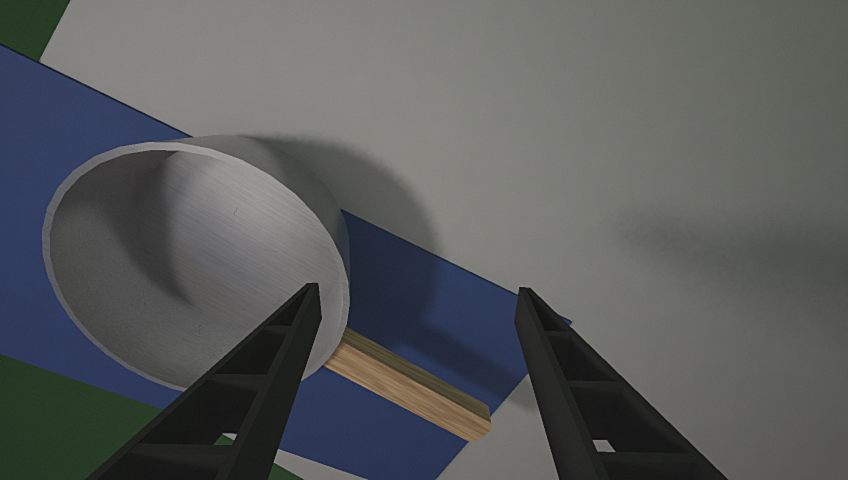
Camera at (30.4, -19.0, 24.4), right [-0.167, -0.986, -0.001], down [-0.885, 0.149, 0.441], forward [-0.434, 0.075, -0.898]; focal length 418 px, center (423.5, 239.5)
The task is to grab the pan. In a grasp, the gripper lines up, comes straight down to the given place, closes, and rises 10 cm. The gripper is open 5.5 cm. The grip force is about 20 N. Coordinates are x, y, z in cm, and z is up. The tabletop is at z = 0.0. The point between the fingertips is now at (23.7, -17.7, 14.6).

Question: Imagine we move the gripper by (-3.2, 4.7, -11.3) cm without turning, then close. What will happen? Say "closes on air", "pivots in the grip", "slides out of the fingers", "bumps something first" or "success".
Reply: pivots in the grip
